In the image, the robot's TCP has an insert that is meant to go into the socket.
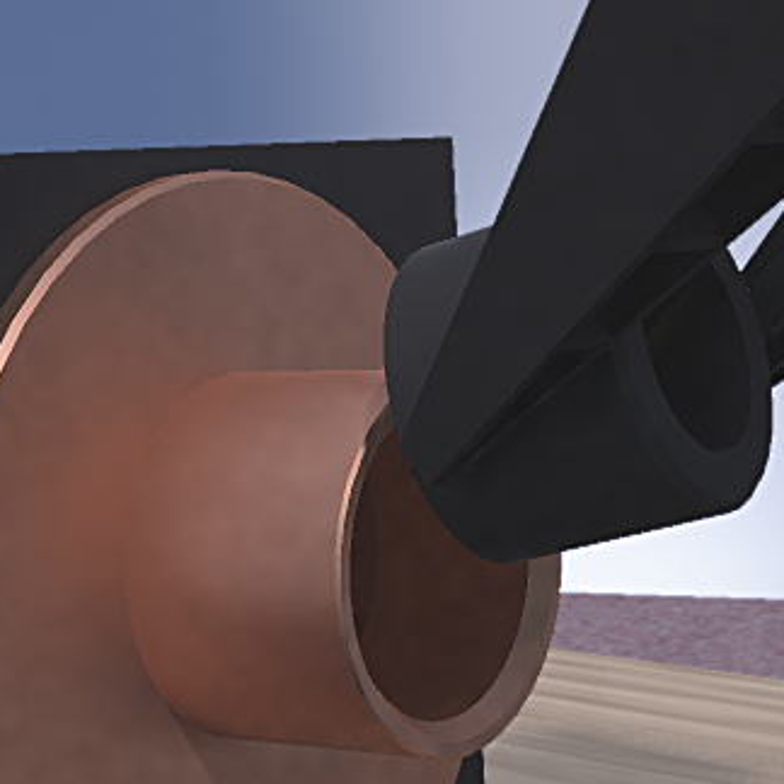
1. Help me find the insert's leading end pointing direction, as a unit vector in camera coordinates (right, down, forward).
[-0.74, 0.22, 0.64]
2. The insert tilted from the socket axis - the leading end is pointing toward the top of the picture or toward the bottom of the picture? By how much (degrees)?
13.8 degrees down
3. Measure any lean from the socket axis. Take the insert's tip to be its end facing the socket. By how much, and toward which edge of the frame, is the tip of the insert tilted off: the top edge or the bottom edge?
13.8° toward the bottom edge
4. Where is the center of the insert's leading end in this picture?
(475, 403)
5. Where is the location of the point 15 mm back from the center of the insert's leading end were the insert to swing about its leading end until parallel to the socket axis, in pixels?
(609, 402)
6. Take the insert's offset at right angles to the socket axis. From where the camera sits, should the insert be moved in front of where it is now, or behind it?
behind
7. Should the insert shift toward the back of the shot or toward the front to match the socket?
Toward the back
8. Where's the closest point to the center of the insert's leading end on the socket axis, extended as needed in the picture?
(529, 567)
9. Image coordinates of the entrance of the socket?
(457, 564)
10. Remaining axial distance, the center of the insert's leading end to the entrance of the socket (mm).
8.7 mm
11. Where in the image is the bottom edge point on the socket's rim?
(453, 723)
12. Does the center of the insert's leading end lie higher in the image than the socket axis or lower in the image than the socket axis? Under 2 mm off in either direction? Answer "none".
higher
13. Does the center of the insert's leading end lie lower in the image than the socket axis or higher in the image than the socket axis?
higher
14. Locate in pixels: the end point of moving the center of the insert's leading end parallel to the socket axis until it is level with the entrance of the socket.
(401, 403)
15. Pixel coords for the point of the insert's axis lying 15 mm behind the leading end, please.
(612, 365)
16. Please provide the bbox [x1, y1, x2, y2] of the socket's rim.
[361, 405, 544, 723]
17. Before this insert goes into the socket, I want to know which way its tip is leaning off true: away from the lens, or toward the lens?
Toward the lens
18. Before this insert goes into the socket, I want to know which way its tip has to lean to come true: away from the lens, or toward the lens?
Away from the lens
